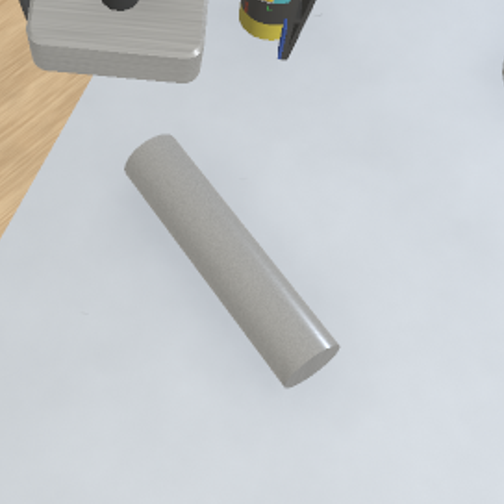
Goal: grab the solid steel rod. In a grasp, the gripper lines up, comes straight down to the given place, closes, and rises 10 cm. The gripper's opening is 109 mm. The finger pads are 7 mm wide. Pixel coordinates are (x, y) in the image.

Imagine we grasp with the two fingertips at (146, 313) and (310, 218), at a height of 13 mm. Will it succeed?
Yes
